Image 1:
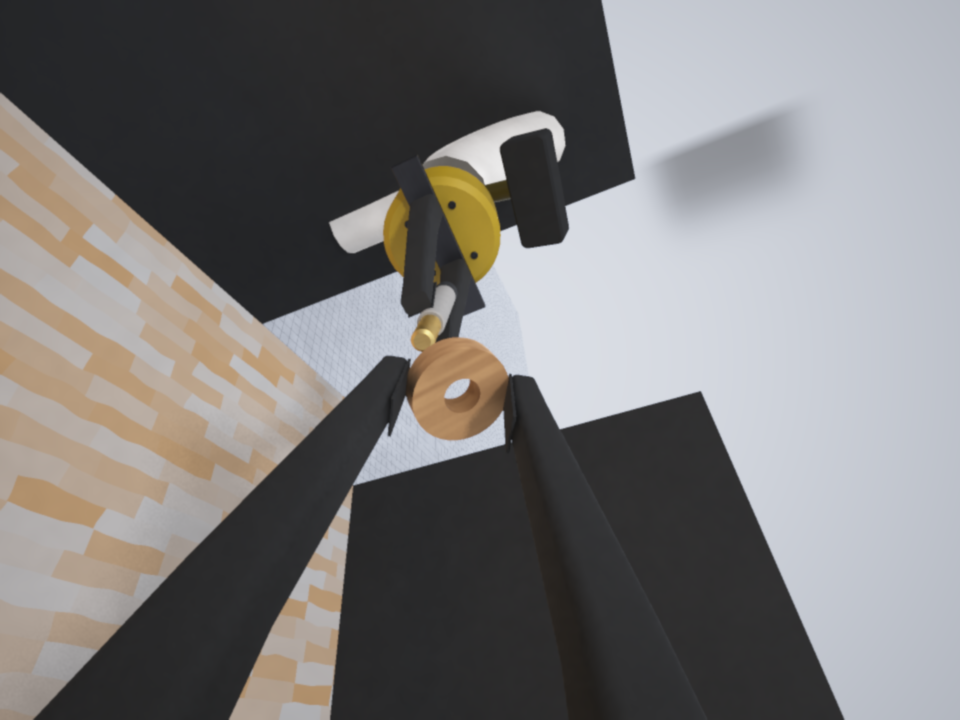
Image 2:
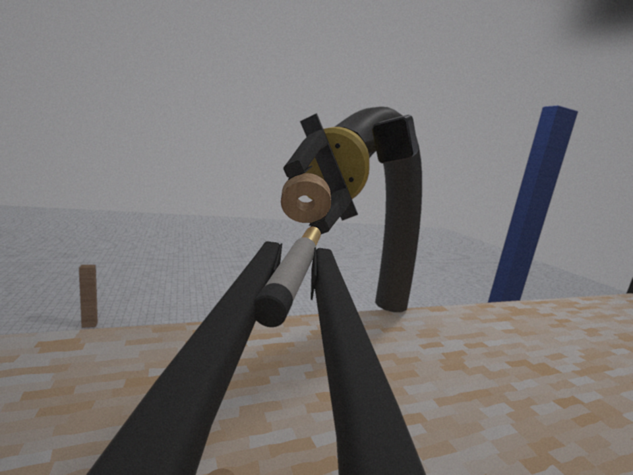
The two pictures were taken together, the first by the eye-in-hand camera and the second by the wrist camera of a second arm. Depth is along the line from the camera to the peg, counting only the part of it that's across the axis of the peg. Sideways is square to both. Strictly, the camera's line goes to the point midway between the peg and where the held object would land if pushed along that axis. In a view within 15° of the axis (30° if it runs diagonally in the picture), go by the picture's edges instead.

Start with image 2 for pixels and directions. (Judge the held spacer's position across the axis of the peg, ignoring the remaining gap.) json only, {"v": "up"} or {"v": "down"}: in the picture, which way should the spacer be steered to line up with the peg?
{"v": "down"}
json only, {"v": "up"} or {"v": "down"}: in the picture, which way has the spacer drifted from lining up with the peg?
{"v": "up"}
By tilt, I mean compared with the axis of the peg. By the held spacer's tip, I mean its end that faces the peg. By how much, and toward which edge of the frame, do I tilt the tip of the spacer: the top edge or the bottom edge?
21° toward the top edge
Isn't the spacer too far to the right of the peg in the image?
No
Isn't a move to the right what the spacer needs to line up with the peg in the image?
Yes
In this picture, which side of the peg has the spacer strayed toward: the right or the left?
It has strayed toward the left.
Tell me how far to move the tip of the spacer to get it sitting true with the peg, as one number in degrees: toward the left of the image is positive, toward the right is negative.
10°
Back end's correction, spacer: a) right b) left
a
